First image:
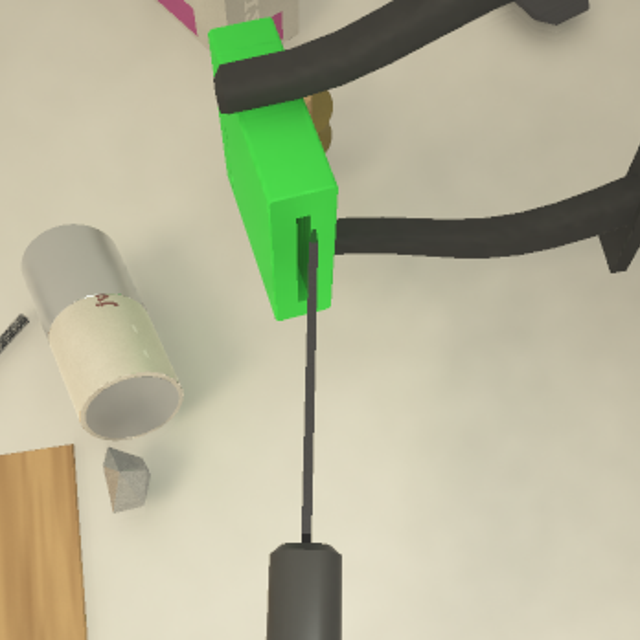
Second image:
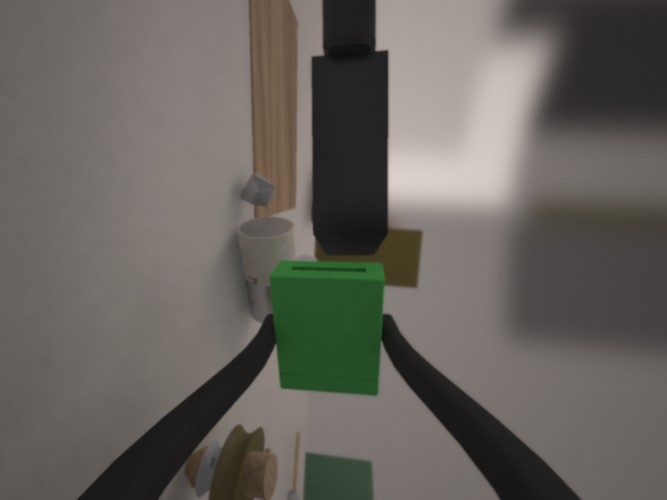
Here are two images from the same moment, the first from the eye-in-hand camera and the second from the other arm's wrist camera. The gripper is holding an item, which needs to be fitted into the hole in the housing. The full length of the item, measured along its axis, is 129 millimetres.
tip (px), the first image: [313, 257]
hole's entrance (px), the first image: [303, 262]
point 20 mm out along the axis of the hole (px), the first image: [327, 327]
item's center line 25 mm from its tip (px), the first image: [310, 349]
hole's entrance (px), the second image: [328, 269]
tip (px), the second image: [350, 255]
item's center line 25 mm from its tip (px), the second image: [349, 188]
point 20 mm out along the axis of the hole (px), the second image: [327, 218]
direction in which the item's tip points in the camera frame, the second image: [0.01, 1.00, 0.04]
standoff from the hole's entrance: 6.2 mm
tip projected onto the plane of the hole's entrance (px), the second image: [349, 270]
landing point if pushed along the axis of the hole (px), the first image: [305, 236]

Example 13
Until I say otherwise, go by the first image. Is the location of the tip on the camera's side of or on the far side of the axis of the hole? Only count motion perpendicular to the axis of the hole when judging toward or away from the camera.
camera's side

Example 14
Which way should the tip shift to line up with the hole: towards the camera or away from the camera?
away

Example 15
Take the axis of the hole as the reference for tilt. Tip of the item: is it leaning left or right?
Right.

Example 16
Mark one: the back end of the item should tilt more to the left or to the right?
right

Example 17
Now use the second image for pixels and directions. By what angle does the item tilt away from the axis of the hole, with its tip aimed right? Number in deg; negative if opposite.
0
